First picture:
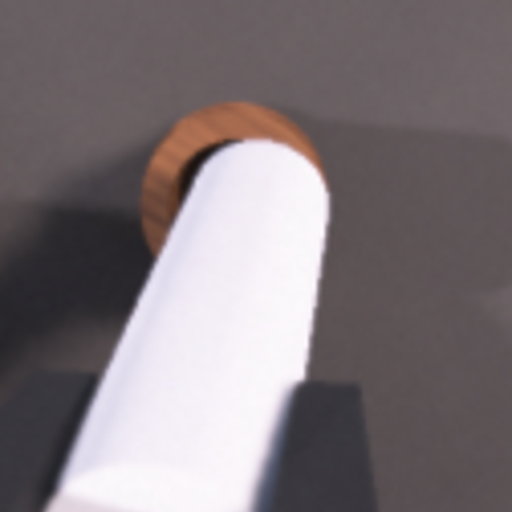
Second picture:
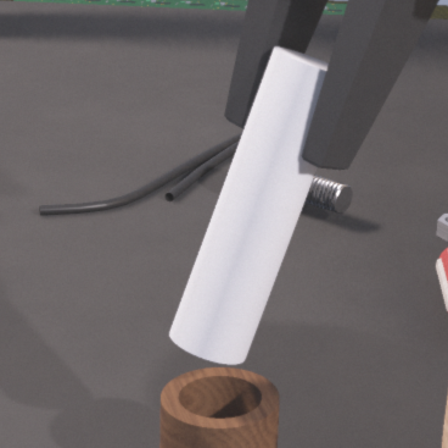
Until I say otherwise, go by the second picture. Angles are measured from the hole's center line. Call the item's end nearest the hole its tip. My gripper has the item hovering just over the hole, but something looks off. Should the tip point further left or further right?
Further right.
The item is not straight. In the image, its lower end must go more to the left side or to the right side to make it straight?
right
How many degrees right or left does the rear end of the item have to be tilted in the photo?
18° left.
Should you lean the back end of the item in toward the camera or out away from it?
toward
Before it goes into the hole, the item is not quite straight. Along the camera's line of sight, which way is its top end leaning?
Away from the camera
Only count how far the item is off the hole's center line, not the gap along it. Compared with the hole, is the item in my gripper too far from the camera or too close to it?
It's too far from the camera.
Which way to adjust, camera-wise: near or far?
Near.
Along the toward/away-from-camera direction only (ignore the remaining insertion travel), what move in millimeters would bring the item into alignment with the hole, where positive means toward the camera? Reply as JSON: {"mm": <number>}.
{"mm": 2.0}
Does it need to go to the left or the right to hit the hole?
right
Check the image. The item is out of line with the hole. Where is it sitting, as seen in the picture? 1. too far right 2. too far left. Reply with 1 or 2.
2
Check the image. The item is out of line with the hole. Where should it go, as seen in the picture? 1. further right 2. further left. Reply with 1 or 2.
1
